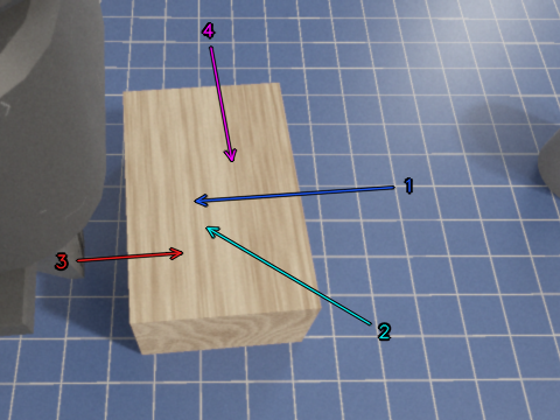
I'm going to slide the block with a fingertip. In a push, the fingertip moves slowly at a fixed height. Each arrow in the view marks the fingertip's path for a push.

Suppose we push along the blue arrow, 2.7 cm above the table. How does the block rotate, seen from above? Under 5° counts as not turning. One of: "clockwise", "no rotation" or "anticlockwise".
no rotation
